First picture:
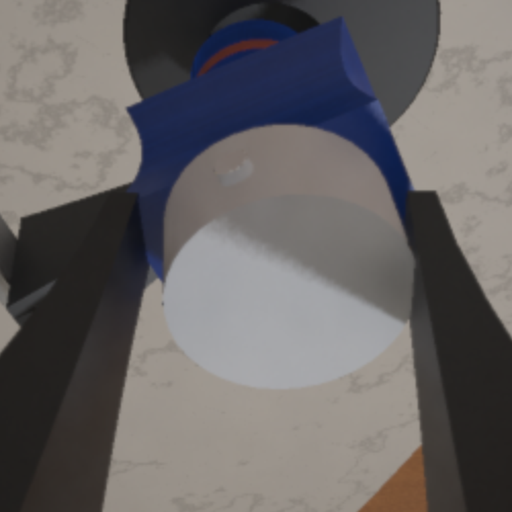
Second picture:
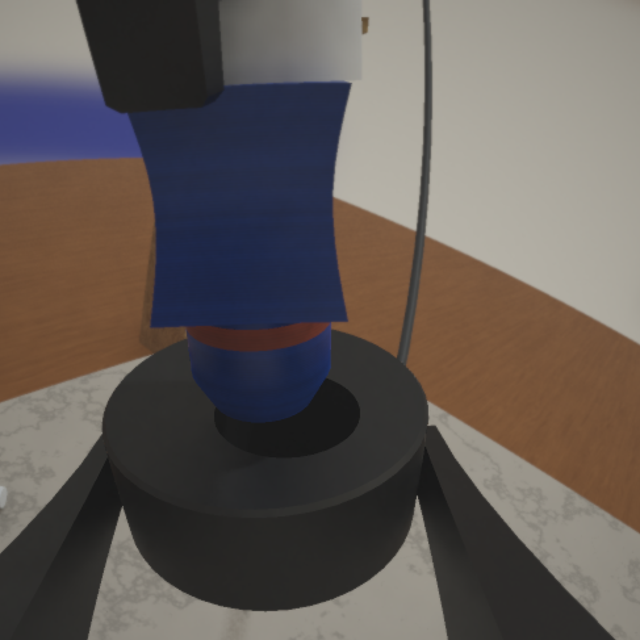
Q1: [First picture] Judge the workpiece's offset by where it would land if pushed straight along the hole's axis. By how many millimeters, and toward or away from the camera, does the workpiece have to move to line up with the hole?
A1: 4 mm away from the camera.
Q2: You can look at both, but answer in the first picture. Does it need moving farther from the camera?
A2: Yes.
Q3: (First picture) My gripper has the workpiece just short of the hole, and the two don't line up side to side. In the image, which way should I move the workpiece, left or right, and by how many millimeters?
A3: Right, 3 mm
